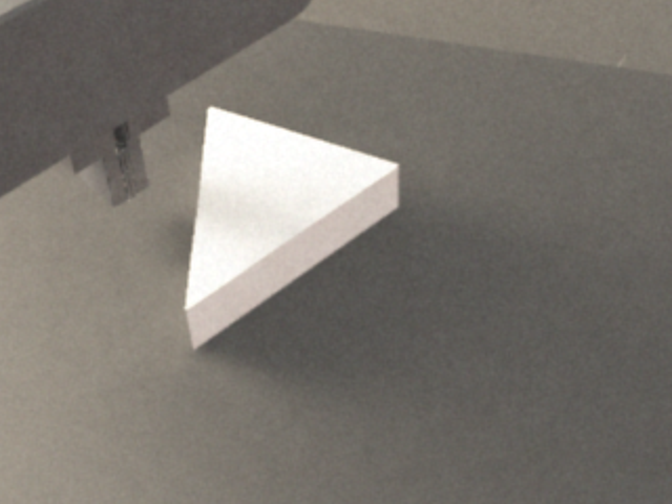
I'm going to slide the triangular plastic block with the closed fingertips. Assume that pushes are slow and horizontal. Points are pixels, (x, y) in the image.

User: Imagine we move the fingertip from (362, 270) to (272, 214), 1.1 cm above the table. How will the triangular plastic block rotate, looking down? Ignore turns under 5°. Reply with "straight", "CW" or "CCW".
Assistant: straight
